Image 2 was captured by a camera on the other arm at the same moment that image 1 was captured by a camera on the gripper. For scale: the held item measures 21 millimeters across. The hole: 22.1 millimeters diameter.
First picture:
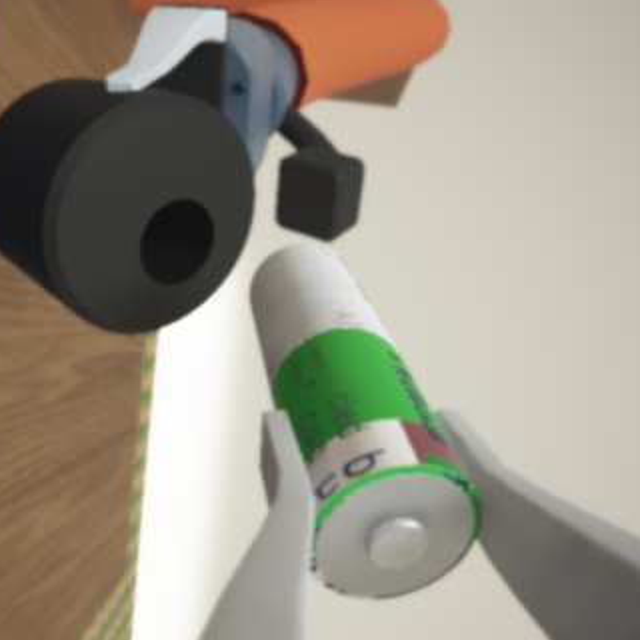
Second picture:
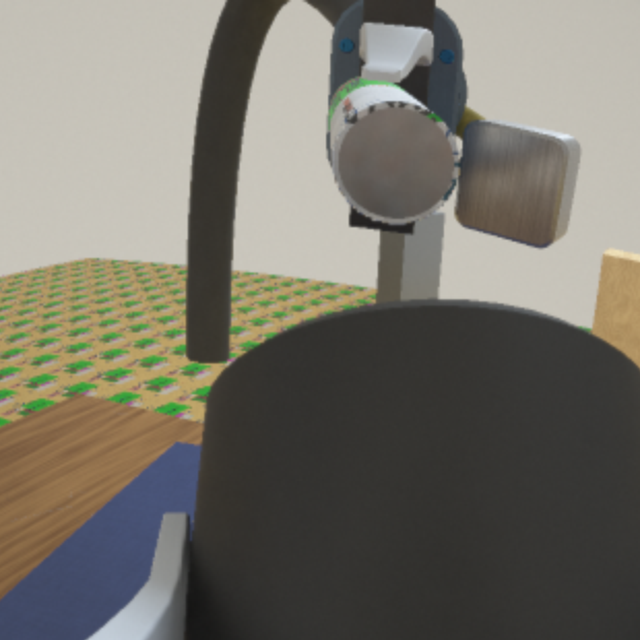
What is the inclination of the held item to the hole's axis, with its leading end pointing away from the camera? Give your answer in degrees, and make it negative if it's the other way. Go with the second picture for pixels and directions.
-34
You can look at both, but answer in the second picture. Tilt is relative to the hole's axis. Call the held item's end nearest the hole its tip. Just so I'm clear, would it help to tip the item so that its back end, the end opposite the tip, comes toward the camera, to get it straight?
Yes
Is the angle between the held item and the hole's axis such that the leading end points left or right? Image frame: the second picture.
Right
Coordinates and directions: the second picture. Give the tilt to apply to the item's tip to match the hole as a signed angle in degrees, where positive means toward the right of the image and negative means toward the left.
-4°
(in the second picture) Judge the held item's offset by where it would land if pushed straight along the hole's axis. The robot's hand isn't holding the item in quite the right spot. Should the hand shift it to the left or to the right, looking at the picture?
It should shift it to the left.
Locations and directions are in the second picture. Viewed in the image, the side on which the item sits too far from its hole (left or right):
Right
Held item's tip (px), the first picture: [301, 292]
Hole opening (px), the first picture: [178, 242]
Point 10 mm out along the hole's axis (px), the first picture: [202, 254]
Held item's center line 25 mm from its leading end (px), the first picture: [325, 351]
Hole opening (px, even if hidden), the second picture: [388, 397]
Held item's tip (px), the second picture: [396, 163]
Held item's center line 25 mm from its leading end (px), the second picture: [384, 140]
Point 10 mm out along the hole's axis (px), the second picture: [387, 332]
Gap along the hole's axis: 42.5 mm
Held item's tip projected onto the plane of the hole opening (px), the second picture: [407, 397]
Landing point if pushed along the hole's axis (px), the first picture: [179, 232]
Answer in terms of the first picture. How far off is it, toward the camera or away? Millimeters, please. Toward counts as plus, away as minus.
+1.0 mm
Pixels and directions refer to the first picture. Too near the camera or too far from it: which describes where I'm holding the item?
Too near the camera.
